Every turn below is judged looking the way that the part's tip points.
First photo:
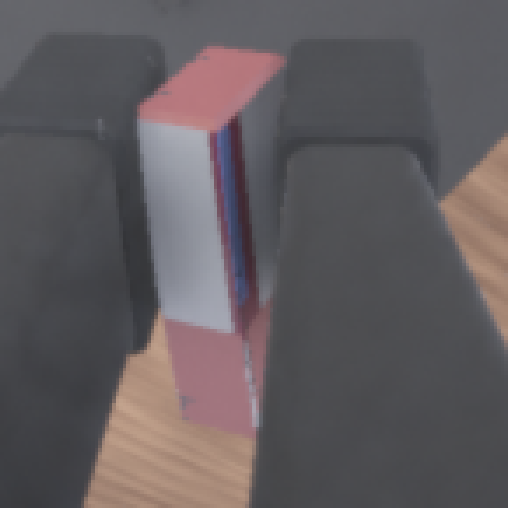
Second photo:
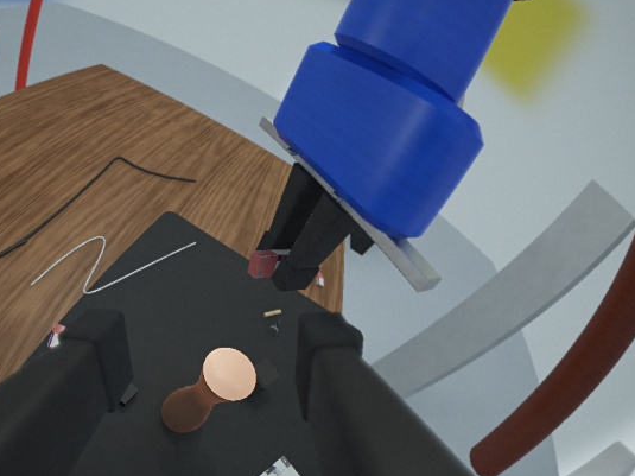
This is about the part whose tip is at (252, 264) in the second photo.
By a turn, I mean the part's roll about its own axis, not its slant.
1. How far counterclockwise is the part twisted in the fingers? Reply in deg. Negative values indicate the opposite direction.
-18
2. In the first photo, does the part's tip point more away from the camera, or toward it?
Away
